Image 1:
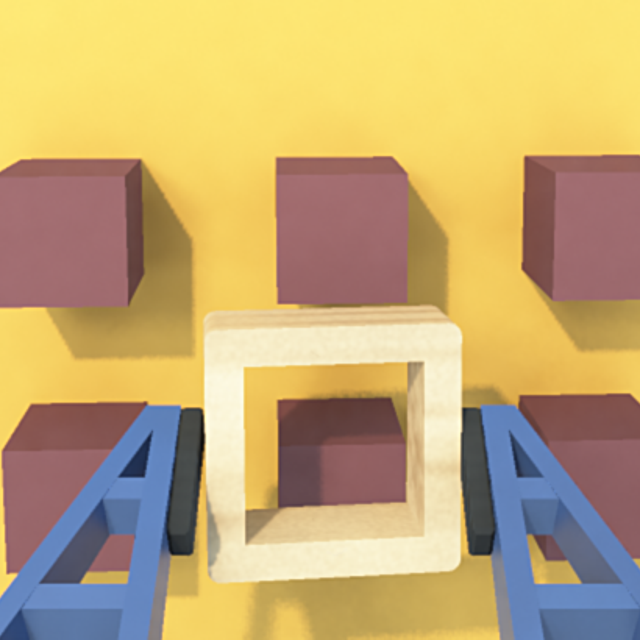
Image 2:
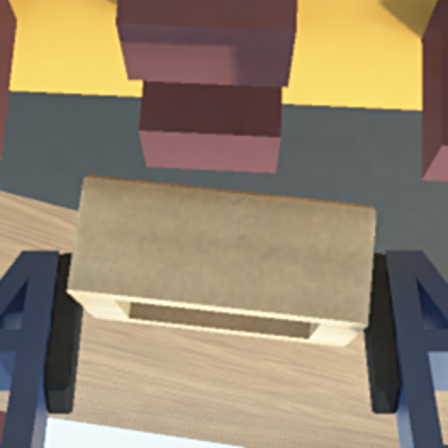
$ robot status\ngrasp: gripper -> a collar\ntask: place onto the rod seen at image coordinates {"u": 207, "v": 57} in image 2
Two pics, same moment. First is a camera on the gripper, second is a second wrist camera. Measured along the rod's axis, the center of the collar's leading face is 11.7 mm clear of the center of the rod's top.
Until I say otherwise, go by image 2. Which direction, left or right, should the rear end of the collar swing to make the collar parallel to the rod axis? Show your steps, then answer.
Leading end at (229, 214)
10 mm back along its center line: (218, 314)
If it were straight, that would be at (224, 313)
The difference has a component of 6.2 px left
At about 10.04 px/mm, that's 6.2 / 10.04 = 0.6 mm
Its rear end leans asin(0.6 / 10) = 3° that way, so its leading end points right
So: Right
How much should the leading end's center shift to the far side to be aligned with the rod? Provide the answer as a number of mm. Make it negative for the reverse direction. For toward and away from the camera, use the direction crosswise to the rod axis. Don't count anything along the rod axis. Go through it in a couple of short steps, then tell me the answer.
Image 2: leading end at (229, 214), rod at (207, 57)
Image 1: leading end at (324, 424), rod at (342, 506)
Let g be the gap along the axis, d the offset away from image 2's camera, and s the offset to the right in image 2
s ≈ 3.0 mm
In image 2 it looks 15.9 mm out along the axis: 0.94 g + 0.33 d = 15.9
In image 1 it looks -9.3 mm out along the axis: 0.39 g - 0.91 d - 0.14 s = -9.3
Solving: g = 11.7 mm, d = 14.8 mm
So: -14.8
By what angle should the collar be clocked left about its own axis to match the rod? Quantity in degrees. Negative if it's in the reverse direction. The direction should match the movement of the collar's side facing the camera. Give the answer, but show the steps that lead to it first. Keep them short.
Across its leading end, its midline runs from (96, 199) to (363, 229)
Matched to the rod, that would run from (96, 199) to (363, 229)
So it's rolled about 0°
So: 0
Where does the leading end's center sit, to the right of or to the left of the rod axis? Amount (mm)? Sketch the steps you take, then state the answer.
Leading end at (229, 214), rod at (207, 57)
Gap along the axis ≈ 11.7 mm
Pushed straight on, it lands at (235, 105)
Its miss has a component of 30.4 px right
Scale that way ≈ 9.99 px/mm
Offset = 30.4 / 9.99 = 3.0 mm
So: Right, 3.0 mm
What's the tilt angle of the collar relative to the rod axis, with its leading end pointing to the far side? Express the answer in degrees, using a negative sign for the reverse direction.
-3
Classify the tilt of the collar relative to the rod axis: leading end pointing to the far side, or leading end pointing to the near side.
Near side
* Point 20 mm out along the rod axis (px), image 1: (353, 578)
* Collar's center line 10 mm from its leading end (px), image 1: (334, 451)
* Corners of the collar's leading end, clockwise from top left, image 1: (203, 310), (441, 304), (440, 533), (206, 545)
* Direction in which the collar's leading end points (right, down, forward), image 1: [-0.11, -0.09, 0.99]
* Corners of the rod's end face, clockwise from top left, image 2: (115, 23), (296, 31), (288, 87), (127, 80)
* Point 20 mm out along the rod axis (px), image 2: (194, 268)
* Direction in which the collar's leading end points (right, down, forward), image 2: [0.11, -0.94, 0.31]
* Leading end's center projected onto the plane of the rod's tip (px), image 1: (320, 393)
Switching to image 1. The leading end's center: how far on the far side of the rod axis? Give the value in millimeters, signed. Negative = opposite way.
-15.1
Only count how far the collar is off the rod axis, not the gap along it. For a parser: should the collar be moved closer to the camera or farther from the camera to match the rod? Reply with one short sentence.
It should be moved farther from the camera.
